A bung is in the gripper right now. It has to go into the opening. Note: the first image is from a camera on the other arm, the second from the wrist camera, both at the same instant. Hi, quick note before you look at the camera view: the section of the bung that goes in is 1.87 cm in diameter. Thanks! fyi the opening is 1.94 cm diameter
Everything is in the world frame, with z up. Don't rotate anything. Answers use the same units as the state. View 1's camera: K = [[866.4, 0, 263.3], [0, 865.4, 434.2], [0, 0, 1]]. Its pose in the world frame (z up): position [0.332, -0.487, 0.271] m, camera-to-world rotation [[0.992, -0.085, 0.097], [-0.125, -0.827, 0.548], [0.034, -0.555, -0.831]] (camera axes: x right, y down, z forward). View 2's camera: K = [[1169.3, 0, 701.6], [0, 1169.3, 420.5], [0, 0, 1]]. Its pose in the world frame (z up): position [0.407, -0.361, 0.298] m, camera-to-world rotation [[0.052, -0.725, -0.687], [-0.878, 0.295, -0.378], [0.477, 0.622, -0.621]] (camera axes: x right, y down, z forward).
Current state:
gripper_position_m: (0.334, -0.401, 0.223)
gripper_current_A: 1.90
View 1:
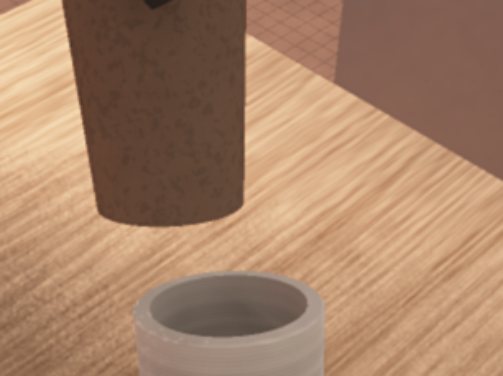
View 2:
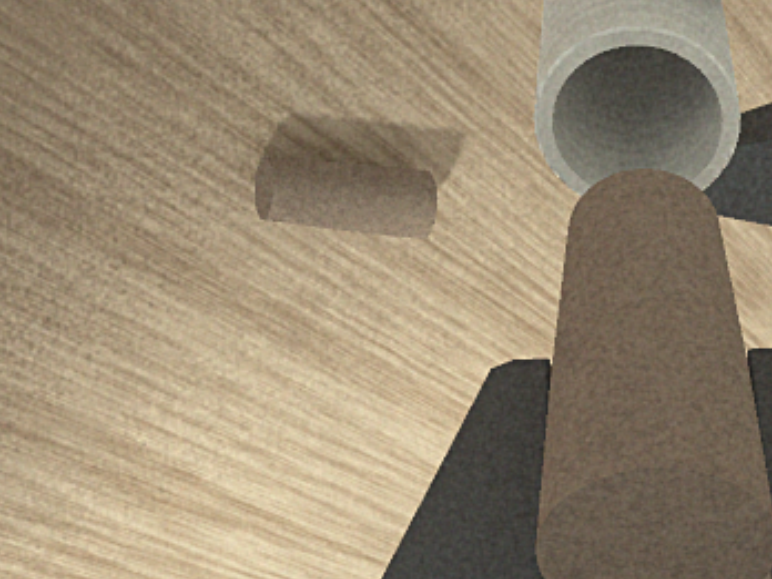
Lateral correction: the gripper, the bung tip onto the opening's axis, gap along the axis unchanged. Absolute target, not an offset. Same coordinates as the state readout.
(0.340, -0.401, 0.223)

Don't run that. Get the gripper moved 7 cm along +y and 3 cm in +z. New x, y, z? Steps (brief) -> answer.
Now at (0.334, -0.401, 0.223)
Move by (0.000, 0.070, 0.030)
x: 0.334 + 0.000 = 0.334
y: -0.401 + 0.070 = -0.331
z: 0.223 + 0.030 = 0.253
Final answer: (0.334, -0.331, 0.253)

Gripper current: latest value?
1.90 A
